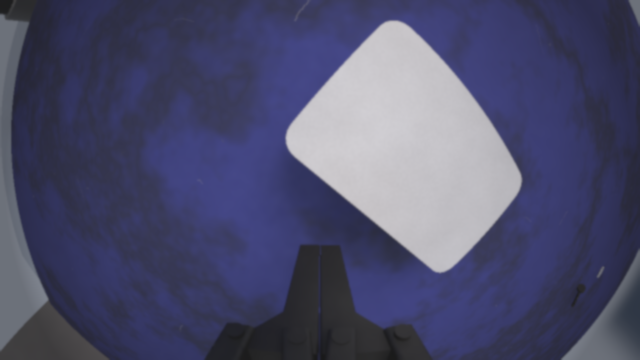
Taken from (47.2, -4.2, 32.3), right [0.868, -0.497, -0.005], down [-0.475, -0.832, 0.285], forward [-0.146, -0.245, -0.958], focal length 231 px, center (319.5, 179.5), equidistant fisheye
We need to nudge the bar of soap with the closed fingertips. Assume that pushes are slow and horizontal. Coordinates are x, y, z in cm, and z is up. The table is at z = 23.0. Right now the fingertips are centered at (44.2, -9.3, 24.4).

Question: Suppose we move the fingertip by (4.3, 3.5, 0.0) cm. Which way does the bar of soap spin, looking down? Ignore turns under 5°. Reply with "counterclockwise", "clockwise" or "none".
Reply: clockwise

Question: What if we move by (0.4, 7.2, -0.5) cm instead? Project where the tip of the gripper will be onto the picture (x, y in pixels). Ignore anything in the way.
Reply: (233, 100)

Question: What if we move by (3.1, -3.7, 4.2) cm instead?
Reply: (447, 355)
